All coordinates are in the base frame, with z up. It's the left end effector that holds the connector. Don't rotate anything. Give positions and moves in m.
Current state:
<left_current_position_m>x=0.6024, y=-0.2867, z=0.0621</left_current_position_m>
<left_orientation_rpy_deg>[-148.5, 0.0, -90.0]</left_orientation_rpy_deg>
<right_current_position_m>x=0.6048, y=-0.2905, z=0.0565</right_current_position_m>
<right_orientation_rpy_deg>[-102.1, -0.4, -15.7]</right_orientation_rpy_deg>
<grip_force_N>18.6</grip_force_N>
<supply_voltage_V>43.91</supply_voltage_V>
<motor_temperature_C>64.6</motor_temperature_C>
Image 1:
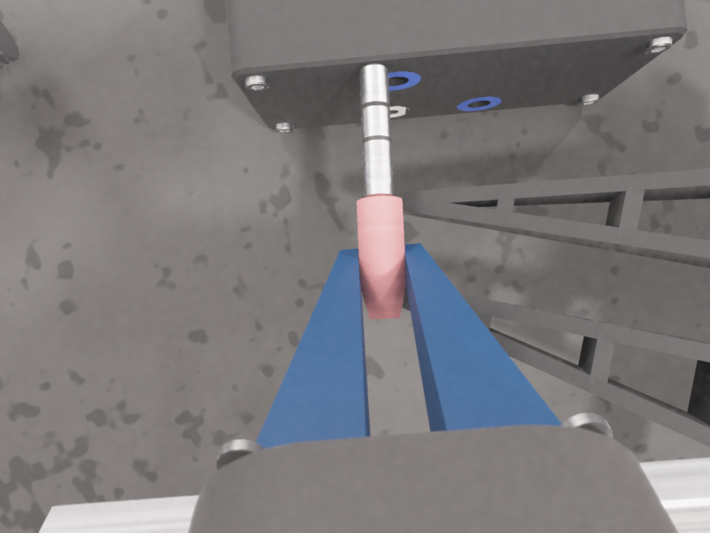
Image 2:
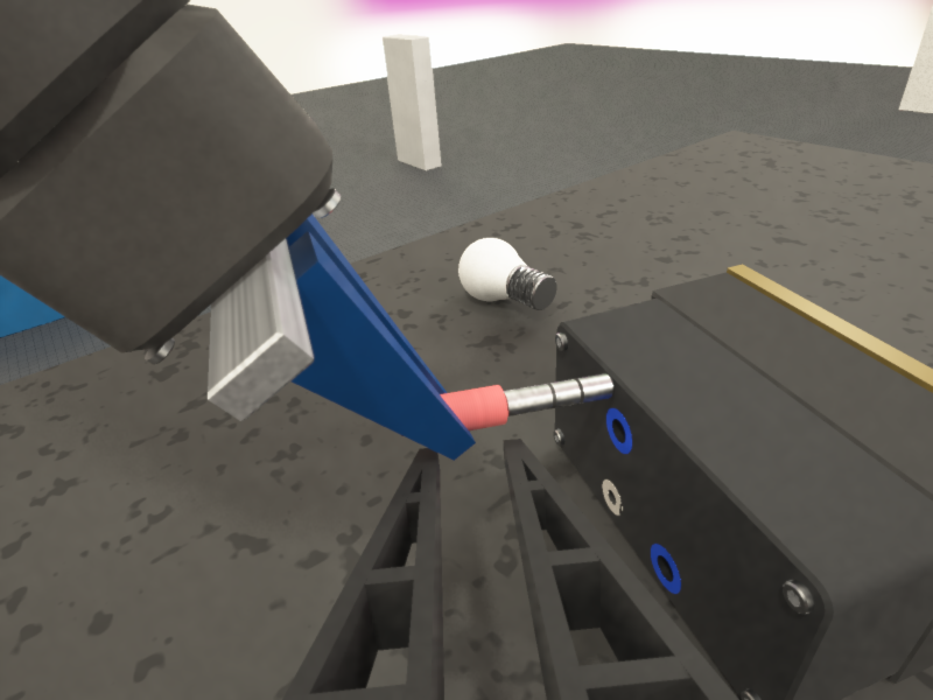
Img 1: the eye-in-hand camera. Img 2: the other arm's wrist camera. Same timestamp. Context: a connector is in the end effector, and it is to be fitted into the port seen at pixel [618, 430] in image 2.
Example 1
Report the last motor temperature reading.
64.6 C
